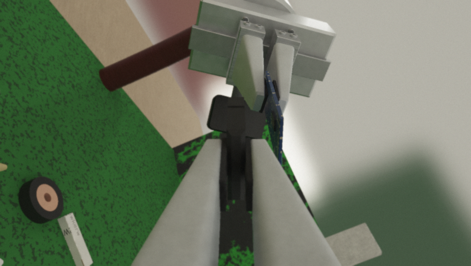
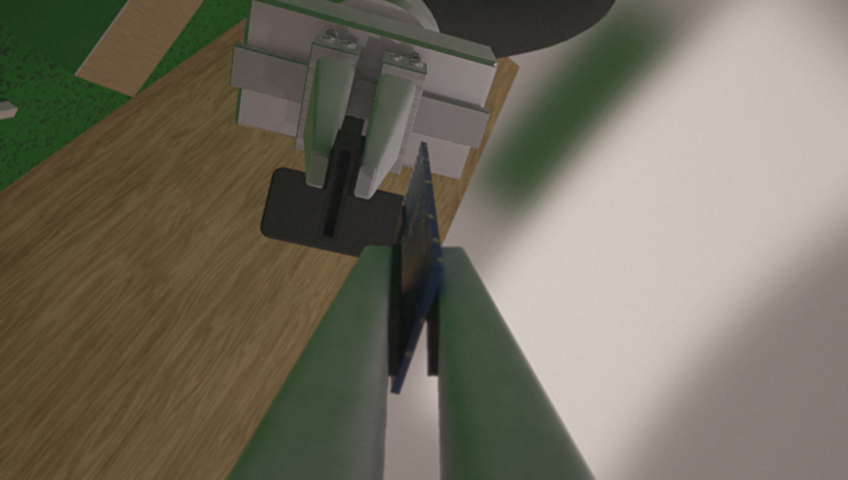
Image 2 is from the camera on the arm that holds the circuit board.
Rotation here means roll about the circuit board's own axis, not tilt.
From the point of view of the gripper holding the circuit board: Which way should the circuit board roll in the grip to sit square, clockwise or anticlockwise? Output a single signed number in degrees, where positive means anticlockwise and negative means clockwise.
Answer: +16
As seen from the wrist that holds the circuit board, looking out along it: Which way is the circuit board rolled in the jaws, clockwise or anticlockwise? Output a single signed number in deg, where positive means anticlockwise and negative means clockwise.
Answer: -16
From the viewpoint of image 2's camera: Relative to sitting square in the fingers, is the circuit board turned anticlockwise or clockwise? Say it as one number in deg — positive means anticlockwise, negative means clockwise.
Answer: -16
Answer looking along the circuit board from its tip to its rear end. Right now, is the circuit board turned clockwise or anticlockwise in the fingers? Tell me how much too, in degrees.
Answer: 16° anticlockwise
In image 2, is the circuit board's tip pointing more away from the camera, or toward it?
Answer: Away
